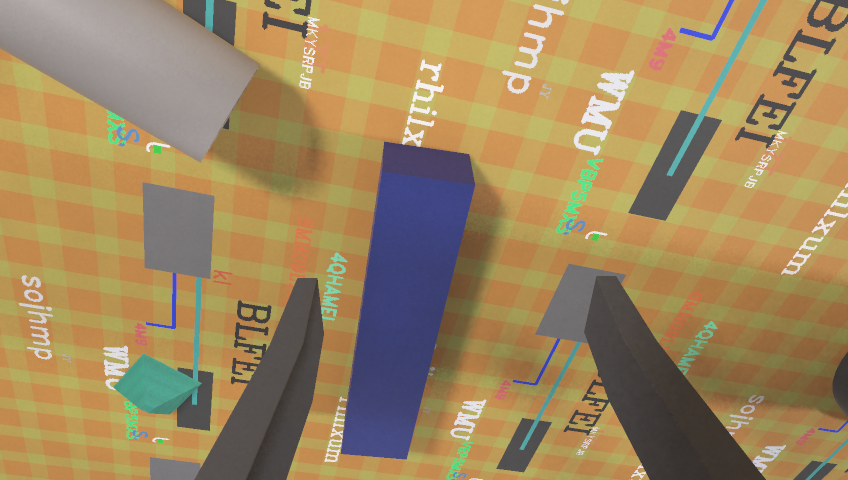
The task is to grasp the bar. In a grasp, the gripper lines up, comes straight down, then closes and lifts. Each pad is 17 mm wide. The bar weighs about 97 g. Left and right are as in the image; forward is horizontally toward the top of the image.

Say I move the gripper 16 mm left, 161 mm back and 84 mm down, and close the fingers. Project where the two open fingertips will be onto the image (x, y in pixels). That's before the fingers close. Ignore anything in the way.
(342, 443) and (463, 442)

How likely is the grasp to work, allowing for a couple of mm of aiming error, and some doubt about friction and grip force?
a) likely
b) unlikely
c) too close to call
b
